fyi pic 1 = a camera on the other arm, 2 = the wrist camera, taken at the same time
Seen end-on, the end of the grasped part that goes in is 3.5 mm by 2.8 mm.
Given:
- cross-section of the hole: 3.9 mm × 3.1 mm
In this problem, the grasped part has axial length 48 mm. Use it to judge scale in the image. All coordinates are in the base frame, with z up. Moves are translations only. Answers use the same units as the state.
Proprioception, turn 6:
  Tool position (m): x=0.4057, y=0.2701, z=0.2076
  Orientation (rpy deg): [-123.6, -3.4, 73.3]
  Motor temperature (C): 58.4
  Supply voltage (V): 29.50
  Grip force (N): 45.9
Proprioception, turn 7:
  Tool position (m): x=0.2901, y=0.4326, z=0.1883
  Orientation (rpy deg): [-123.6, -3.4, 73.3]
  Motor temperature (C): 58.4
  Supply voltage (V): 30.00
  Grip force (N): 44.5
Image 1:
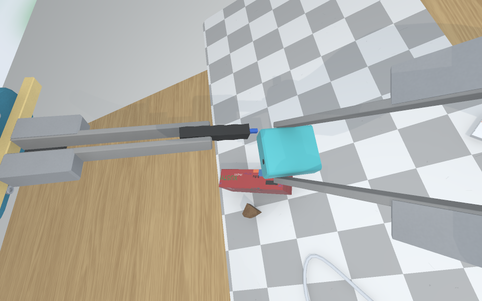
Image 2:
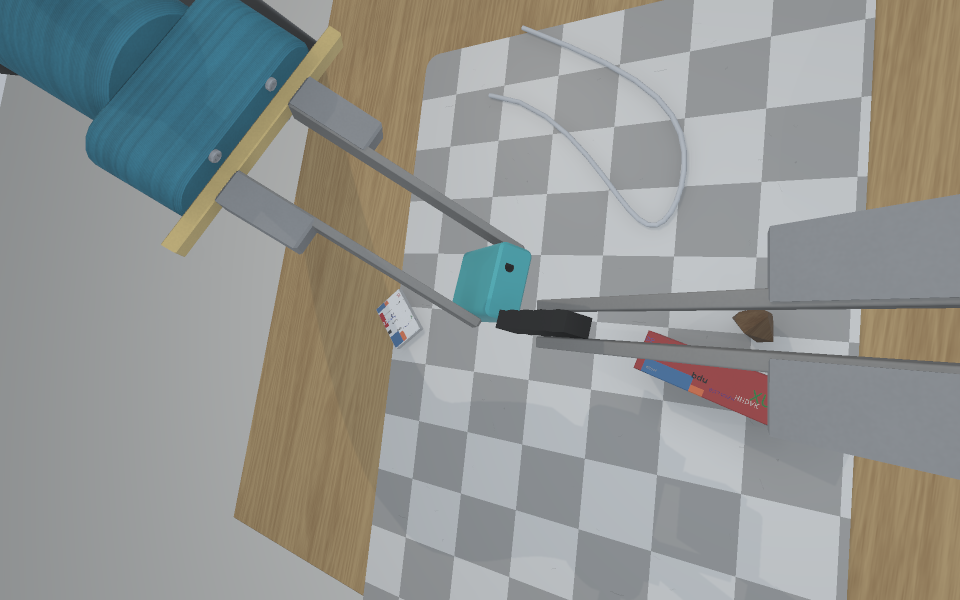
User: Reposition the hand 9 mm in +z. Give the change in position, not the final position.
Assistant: x=0.0000, y=0.0000, z=0.0090
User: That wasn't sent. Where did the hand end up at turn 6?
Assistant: x=0.4057, y=0.2701, z=0.2076
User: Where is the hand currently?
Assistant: x=0.2901, y=0.4326, z=0.1883
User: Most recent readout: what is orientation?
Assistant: [-123.6, -3.4, 73.3]
